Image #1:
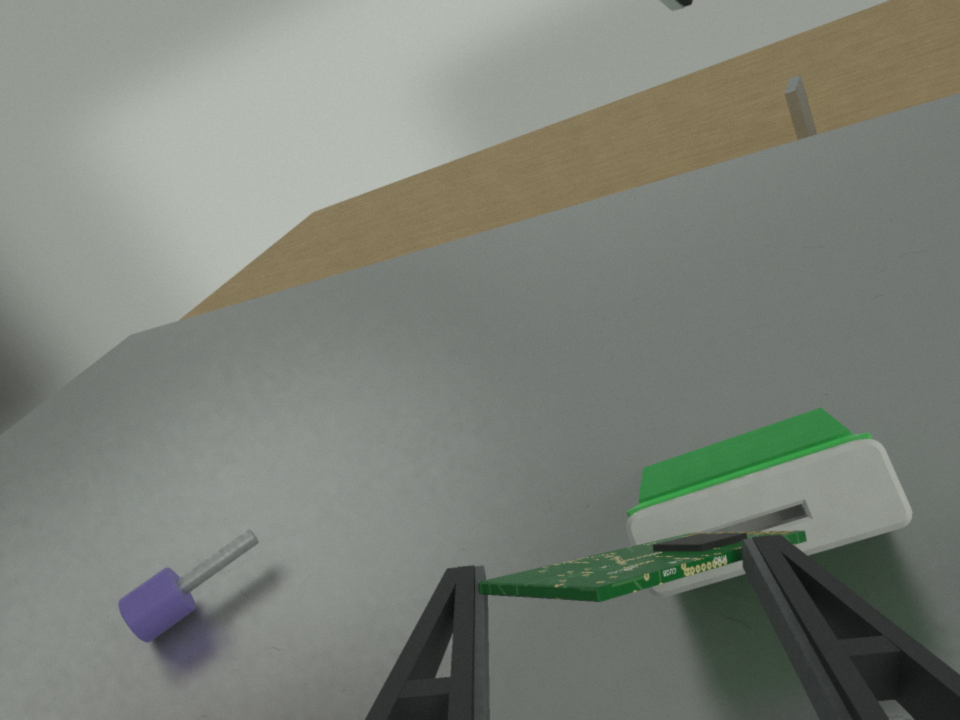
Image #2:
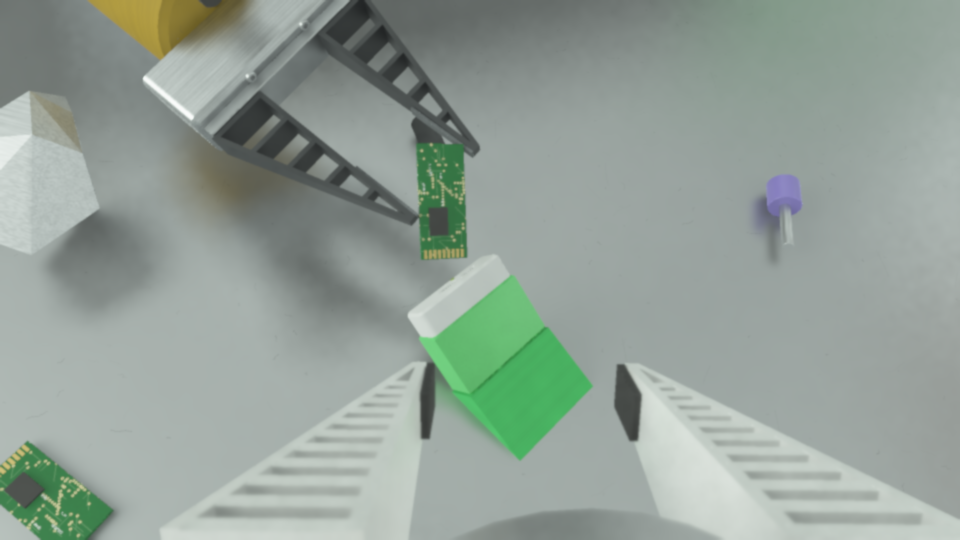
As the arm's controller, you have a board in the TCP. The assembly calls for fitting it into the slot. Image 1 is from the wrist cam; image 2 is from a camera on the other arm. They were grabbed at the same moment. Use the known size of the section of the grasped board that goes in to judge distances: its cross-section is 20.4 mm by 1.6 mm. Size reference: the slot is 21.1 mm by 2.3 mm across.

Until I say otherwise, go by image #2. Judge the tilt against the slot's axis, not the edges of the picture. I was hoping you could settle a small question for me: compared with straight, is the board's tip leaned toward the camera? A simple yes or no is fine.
Yes
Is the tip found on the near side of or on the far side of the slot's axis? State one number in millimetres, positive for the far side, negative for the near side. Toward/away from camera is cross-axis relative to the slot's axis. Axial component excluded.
0.2
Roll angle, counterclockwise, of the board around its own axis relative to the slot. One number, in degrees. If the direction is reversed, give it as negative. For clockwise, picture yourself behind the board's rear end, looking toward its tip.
-13
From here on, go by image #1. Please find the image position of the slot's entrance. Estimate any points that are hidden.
(744, 529)
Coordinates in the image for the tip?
(745, 536)
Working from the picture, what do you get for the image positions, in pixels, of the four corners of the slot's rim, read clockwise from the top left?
(683, 540), (802, 503), (808, 517), (687, 553)
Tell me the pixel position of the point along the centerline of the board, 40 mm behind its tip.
(580, 579)
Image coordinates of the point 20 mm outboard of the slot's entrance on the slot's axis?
(745, 541)
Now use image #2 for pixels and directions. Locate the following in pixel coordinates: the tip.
(444, 258)
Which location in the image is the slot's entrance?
(457, 279)
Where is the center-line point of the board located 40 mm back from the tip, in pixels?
(440, 164)
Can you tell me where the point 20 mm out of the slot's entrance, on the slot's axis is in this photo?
(432, 240)
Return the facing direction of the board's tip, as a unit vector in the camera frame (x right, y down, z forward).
[0.03, 1.00, 0.06]
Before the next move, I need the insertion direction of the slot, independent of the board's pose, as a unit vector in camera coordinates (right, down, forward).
[0.52, 0.83, 0.21]
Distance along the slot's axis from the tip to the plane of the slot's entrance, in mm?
10.4 mm
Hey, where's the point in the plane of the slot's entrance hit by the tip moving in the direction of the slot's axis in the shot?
(457, 279)
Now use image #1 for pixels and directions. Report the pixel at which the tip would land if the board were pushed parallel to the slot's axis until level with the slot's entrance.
(744, 530)
